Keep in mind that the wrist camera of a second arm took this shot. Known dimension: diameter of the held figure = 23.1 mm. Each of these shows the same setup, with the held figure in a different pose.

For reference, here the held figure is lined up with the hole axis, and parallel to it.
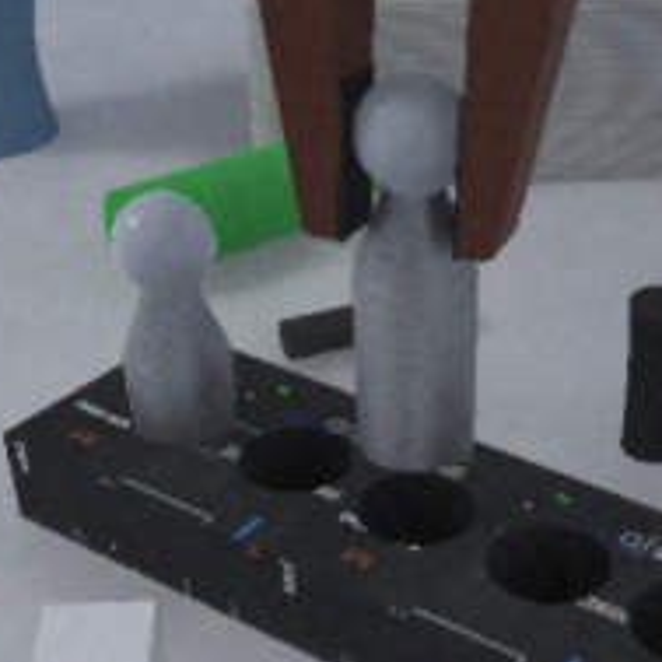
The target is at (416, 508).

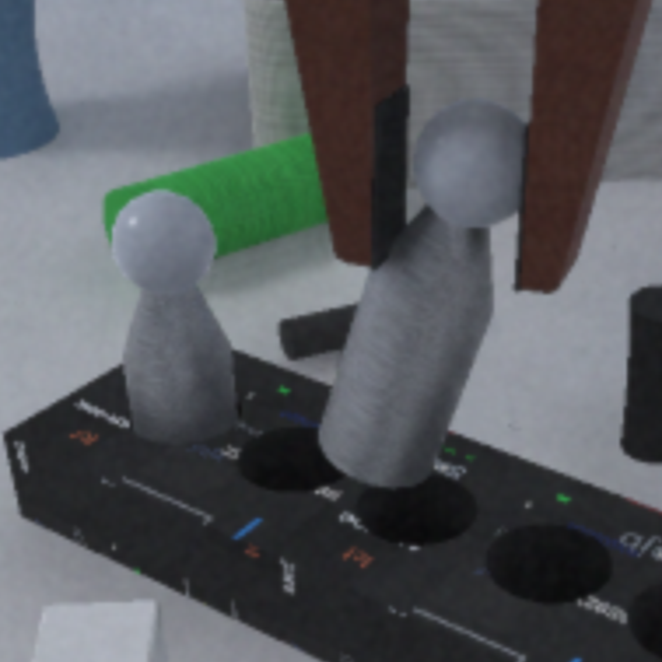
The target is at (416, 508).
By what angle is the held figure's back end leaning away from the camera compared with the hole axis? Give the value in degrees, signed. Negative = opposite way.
-4.8

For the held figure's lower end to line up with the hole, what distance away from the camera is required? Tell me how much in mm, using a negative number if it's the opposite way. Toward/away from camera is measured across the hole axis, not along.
5.7
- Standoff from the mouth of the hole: 18.5 mm

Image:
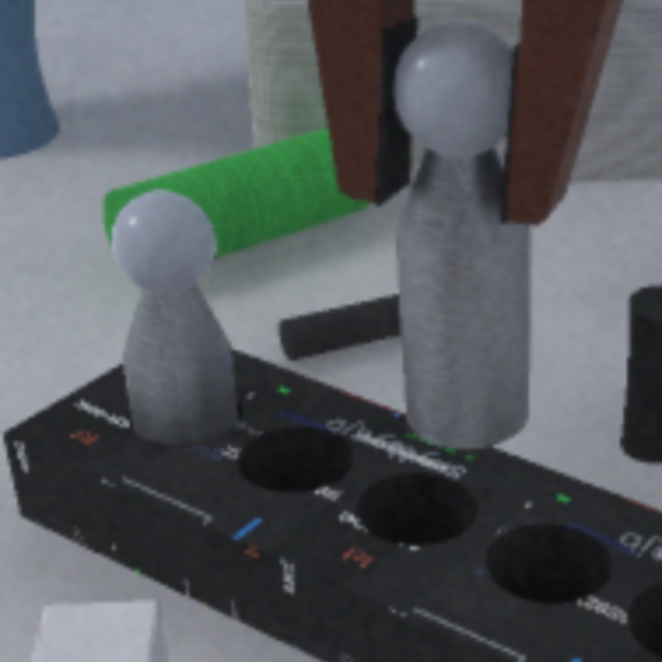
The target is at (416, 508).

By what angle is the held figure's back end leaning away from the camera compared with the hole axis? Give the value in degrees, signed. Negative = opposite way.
-1.8

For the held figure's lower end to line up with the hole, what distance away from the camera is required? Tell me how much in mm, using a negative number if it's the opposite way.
9.0
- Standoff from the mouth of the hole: 28.3 mm

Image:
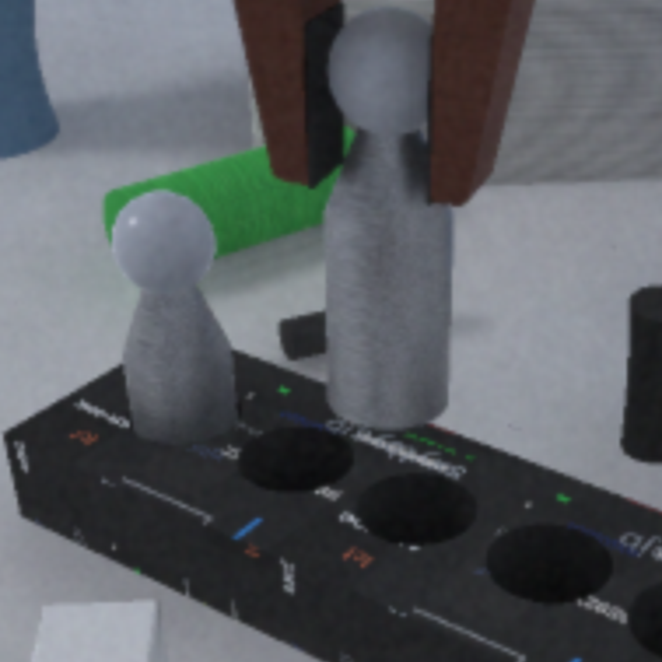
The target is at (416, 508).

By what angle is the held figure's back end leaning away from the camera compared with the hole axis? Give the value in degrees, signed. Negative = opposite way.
3.8

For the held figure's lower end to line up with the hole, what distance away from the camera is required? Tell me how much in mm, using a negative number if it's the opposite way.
1.1
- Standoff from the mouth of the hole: 26.2 mm

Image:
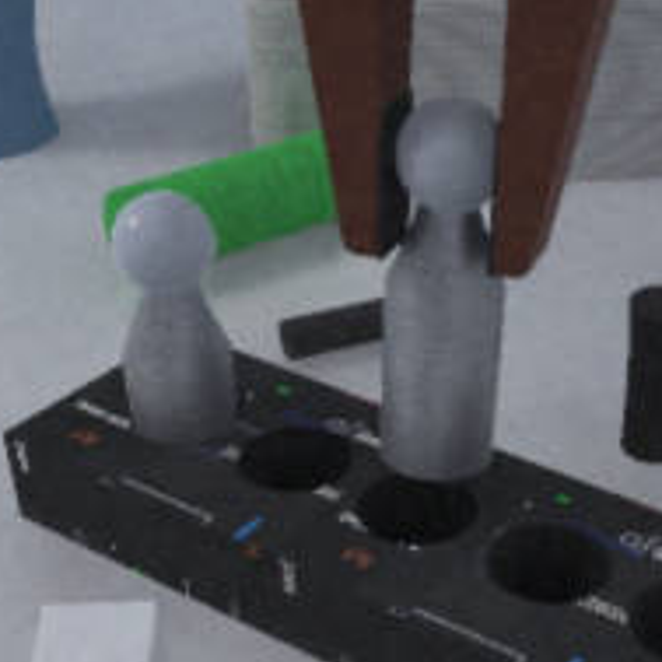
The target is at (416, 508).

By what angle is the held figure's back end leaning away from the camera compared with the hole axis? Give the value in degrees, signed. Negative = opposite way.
2.9

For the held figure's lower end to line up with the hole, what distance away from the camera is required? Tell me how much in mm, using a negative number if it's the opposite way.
-7.0
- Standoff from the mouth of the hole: 8.9 mm

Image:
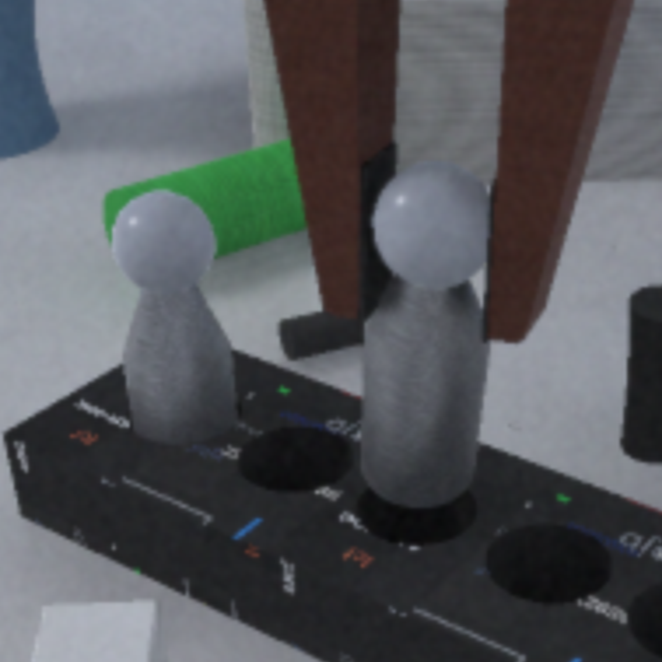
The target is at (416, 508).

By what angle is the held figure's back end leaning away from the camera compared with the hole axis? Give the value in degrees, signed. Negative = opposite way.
-16.0

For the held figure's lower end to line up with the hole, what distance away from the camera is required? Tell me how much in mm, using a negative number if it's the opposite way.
-2.2
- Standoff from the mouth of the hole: 9.4 mm

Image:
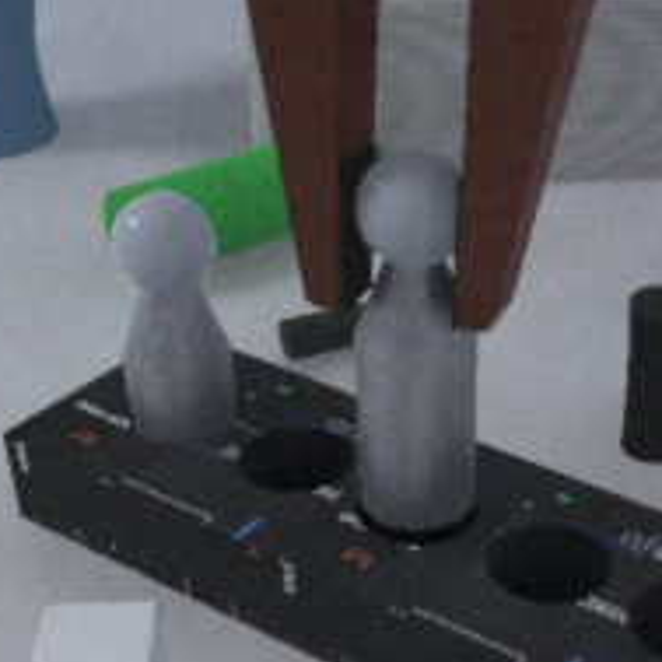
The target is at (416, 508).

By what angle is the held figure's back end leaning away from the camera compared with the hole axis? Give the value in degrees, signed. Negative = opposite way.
0.6

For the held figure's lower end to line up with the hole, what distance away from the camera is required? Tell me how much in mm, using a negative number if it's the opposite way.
0.5
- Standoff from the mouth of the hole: 2.9 mm

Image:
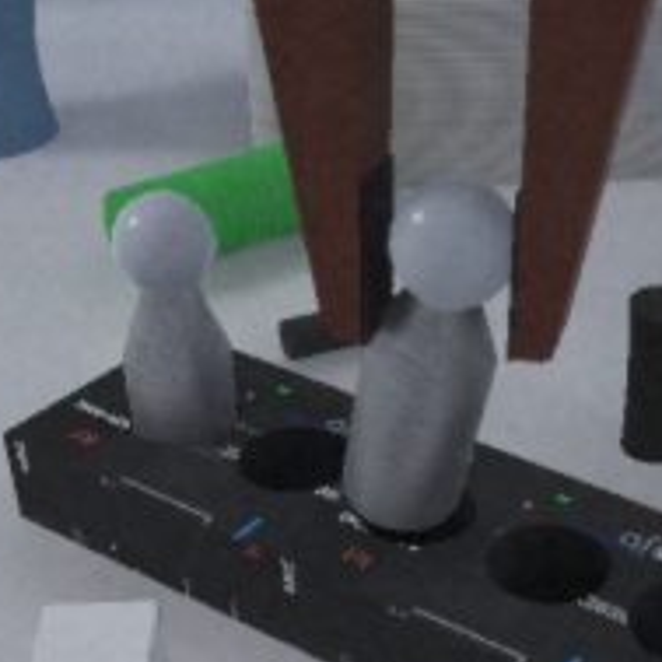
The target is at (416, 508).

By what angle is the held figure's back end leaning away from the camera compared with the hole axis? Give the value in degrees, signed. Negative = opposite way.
-17.0

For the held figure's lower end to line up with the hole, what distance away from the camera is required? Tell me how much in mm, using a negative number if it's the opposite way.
9.8
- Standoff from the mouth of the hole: 13.2 mm
